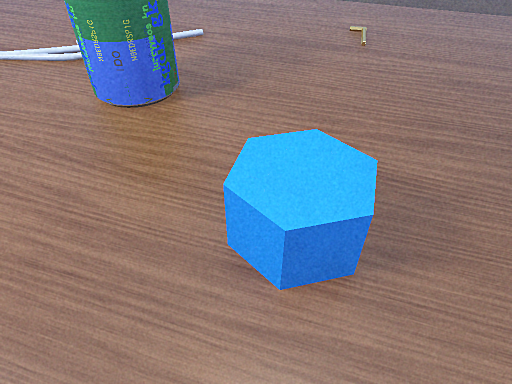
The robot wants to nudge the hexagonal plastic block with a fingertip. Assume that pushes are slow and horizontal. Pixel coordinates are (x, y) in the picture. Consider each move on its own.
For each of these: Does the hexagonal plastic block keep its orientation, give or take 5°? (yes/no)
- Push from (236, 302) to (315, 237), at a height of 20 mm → no
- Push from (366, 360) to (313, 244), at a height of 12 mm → yes
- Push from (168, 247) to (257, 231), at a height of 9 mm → yes
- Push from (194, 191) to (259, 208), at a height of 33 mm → no
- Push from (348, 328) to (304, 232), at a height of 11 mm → yes
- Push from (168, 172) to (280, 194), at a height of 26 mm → yes
